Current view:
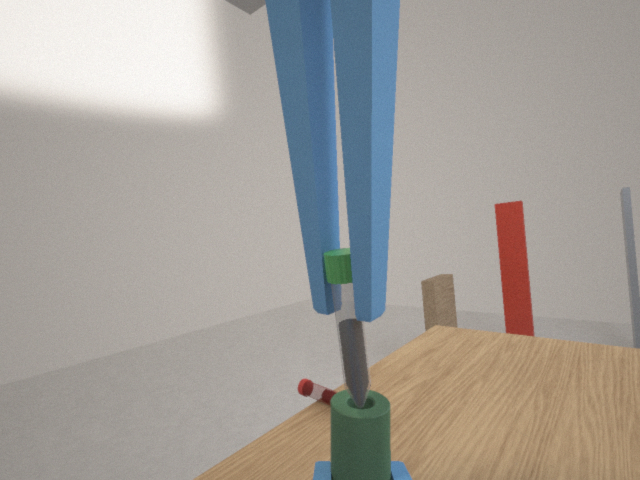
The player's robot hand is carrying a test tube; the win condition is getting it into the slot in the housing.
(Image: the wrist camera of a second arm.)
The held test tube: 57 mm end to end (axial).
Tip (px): [360, 405]
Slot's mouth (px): [360, 401]
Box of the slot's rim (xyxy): [346, 394, 374, 408]
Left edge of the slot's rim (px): [346, 400]
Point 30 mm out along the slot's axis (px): [360, 324]
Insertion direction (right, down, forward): [0.00, 1.00, -0.01]
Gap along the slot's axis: 3 mm
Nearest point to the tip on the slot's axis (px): [360, 394]
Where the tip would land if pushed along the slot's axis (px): [360, 413]
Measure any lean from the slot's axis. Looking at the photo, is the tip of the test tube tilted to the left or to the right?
To the right.
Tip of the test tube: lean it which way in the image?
Left
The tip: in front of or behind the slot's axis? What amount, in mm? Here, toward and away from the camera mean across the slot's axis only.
In front, 9 mm
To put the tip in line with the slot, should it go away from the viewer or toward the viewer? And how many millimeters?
Away, 9 mm
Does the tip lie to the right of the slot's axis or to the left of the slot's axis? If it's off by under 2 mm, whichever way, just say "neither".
neither
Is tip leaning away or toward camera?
away
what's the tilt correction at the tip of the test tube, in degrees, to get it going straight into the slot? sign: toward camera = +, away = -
+10°
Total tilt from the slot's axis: 12°
